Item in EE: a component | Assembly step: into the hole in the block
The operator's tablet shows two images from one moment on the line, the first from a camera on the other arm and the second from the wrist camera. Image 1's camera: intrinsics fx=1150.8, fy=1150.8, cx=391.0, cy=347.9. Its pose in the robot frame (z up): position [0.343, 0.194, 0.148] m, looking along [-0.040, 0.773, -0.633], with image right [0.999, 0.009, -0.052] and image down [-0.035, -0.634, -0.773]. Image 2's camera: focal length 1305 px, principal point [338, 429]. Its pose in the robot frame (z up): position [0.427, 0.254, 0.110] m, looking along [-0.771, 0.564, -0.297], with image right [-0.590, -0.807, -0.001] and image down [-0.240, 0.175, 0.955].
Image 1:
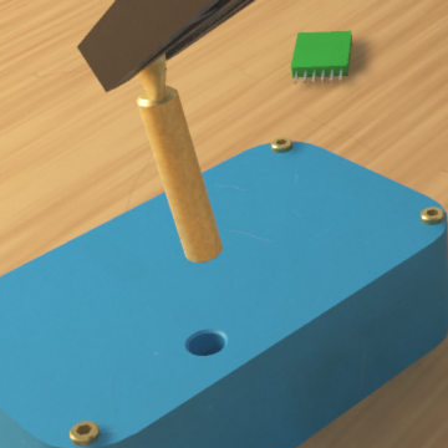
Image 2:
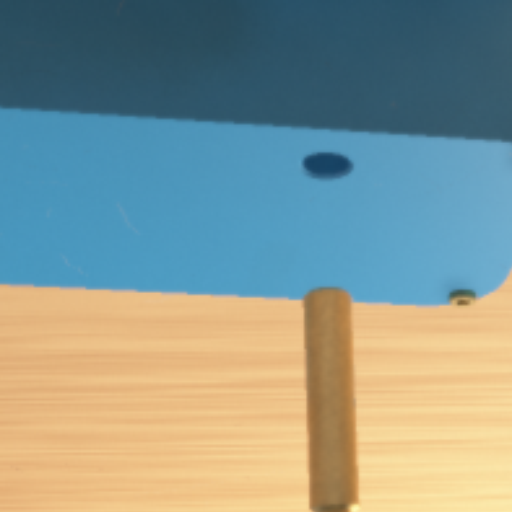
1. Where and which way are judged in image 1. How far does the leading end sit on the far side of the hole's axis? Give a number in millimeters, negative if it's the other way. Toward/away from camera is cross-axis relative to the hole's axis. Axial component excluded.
-3.5
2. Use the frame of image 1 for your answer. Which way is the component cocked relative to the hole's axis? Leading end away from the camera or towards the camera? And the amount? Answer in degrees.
towards, 3 degrees
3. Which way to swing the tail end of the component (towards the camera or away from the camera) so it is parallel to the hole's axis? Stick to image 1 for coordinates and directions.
towards
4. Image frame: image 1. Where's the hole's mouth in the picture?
[206, 342]
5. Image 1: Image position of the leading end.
[205, 254]
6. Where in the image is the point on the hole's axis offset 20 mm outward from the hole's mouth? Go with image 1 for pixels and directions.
[187, 245]
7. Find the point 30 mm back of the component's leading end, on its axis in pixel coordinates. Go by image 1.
[151, 78]
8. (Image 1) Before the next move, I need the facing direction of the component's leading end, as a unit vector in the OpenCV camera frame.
[0.16, 0.78, 0.60]
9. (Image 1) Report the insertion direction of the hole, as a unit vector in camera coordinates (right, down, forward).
[0.05, 0.77, 0.63]
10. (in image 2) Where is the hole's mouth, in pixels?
[325, 166]
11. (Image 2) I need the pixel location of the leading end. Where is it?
[327, 292]
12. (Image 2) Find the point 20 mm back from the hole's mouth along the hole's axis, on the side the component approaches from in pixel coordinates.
[325, 305]
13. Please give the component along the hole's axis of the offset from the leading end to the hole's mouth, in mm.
20.0 mm
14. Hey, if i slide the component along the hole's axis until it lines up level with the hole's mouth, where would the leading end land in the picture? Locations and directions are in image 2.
[327, 150]
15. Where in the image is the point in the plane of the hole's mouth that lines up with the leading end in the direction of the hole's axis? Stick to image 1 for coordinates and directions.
[223, 351]
